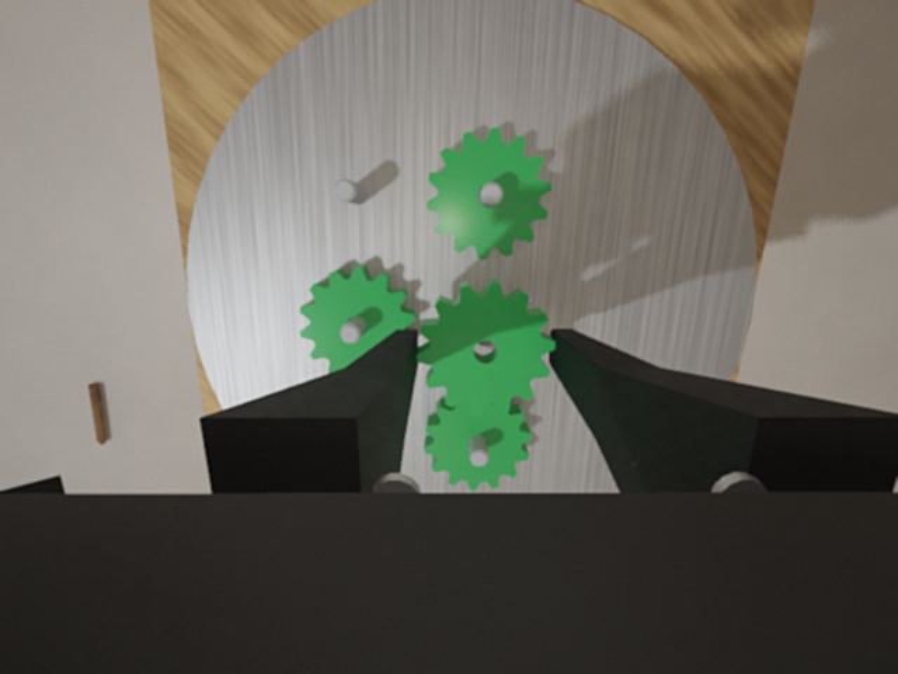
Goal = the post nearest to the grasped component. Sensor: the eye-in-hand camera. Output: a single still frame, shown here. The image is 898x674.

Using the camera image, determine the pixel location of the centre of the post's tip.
(485, 337)
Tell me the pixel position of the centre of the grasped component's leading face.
(483, 343)
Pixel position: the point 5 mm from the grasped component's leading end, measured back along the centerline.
(484, 347)
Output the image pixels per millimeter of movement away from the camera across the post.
2.8
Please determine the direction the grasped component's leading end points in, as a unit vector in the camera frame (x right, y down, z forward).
[0.00, -0.26, 0.97]
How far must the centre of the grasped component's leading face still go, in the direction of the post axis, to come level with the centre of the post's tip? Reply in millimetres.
5 mm
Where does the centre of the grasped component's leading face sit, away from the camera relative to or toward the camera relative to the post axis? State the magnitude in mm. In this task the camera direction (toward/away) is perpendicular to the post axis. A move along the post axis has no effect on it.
0 mm
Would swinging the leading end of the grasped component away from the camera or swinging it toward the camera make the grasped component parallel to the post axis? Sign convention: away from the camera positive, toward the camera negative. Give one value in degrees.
0
